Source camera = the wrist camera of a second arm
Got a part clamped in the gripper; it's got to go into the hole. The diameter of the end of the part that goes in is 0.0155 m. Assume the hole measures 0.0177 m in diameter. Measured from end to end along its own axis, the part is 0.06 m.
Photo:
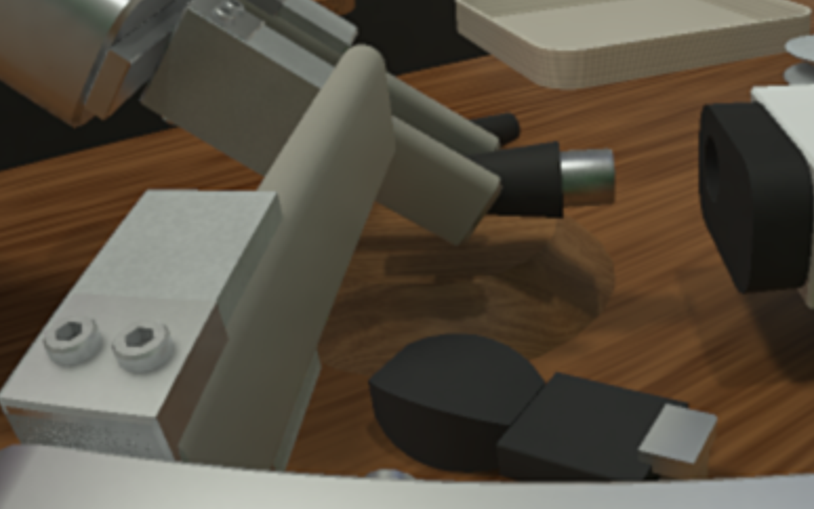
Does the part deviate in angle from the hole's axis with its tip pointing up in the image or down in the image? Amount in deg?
0°
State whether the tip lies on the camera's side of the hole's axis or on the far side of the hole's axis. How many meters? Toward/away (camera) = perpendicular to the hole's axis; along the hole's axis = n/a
Hard to tell from this view: probably between 0.001 m to the camera's side and 0.011 m to the far side. A closer look or another angle would help.
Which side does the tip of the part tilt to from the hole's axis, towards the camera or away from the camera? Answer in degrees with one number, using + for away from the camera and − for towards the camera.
0
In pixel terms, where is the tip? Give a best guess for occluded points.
(612, 176)
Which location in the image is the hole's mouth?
(711, 168)
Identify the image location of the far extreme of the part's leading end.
(609, 176)
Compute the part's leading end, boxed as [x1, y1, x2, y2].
[609, 149, 615, 203]
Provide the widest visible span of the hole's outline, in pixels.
63 px
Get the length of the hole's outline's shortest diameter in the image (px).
14 px
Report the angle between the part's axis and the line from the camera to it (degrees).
84°
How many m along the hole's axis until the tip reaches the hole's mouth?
0.028 m
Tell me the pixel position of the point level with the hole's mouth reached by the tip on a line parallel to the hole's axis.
(710, 170)
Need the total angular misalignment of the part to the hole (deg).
0°
